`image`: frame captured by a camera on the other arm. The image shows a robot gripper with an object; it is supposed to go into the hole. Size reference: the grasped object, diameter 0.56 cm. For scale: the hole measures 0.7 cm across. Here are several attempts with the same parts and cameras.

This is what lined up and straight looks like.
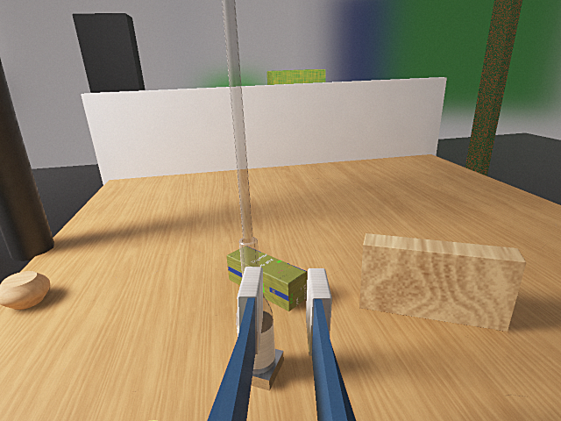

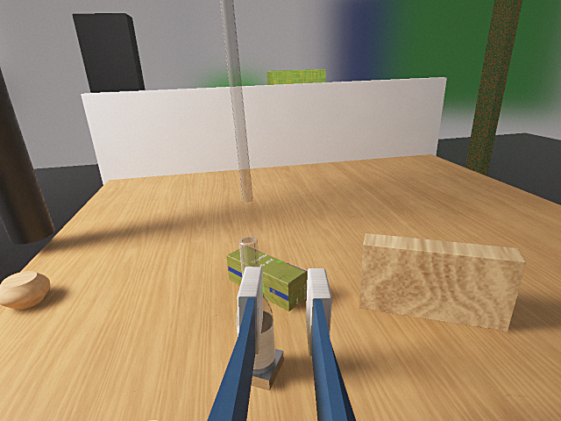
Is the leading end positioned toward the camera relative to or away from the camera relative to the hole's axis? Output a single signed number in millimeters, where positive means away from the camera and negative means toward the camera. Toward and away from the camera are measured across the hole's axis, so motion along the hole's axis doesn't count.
0.0

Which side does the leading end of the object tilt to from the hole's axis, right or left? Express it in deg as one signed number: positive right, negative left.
1

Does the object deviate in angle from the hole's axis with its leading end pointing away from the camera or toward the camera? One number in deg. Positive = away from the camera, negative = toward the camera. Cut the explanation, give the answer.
1

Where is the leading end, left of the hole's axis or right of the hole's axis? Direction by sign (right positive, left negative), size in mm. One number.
1.5

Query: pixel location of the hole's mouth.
(248, 240)

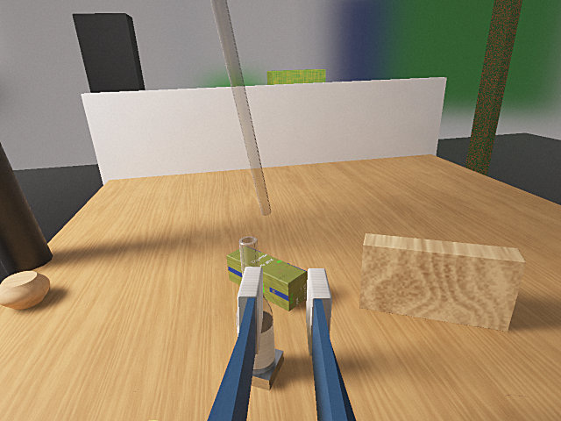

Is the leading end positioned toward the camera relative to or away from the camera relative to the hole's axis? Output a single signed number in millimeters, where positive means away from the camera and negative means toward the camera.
4.0

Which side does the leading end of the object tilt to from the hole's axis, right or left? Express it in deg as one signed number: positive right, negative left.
8

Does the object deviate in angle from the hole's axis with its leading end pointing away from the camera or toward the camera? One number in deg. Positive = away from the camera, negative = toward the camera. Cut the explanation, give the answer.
20

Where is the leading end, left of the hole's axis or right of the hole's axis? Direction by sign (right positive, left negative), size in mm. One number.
11.0

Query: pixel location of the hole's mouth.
(248, 240)

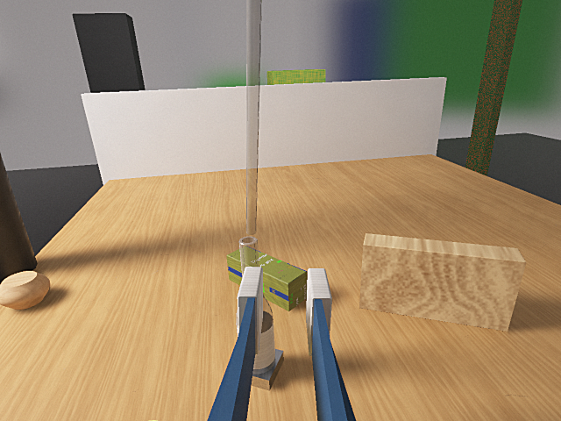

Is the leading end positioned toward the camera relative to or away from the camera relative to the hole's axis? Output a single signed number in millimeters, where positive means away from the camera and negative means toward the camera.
0.0

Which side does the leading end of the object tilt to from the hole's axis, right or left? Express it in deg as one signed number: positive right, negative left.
-4

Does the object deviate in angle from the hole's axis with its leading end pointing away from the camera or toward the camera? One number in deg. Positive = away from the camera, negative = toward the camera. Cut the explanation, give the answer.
13

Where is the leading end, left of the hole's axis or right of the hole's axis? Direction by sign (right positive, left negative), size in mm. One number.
2.0

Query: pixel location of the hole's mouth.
(248, 240)

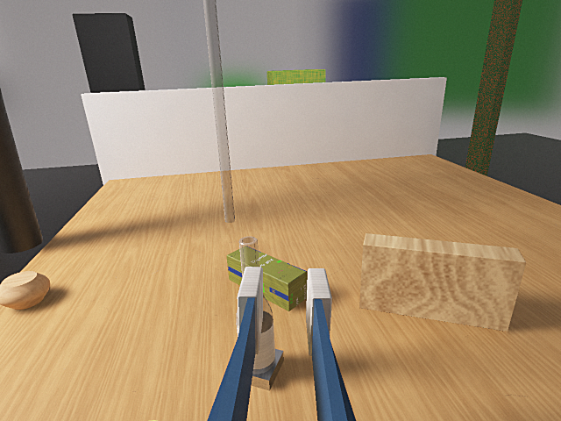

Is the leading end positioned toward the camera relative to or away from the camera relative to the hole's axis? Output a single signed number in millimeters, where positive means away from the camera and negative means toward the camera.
8.6

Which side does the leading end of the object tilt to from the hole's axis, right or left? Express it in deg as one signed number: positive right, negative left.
0

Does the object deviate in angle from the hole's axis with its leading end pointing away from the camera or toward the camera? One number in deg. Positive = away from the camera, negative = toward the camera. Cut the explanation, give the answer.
0

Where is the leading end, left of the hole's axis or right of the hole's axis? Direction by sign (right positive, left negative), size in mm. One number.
-9.0

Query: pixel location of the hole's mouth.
(248, 240)
